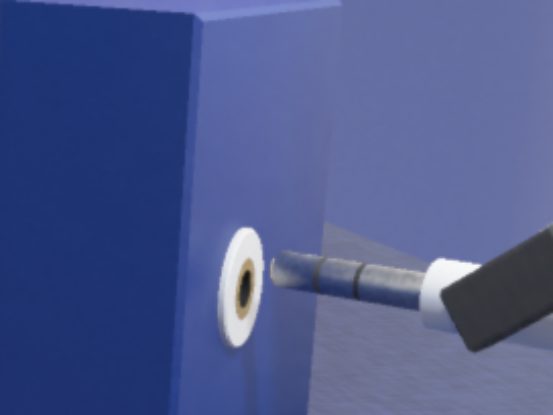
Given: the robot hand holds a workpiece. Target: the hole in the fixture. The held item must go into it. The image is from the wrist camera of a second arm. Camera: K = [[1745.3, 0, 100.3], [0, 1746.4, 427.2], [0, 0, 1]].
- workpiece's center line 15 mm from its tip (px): [353, 280]
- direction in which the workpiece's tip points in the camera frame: [-0.81, -0.19, 0.56]
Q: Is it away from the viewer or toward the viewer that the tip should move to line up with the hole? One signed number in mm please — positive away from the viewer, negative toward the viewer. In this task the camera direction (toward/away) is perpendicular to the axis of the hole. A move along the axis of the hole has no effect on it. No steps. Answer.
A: 0
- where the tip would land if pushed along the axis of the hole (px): [249, 264]
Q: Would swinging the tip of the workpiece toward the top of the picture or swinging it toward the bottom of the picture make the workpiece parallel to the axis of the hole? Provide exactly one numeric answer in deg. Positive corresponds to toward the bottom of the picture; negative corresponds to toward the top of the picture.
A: 2.1
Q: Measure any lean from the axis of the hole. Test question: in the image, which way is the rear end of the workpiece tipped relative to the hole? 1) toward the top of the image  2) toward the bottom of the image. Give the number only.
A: 2
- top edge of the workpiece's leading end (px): [278, 255]
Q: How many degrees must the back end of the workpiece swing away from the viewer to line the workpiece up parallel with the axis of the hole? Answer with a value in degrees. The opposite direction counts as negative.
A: 13.4
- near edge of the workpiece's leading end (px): [270, 267]
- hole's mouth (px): [245, 288]
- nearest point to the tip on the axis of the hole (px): [272, 292]
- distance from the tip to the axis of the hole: 4 mm
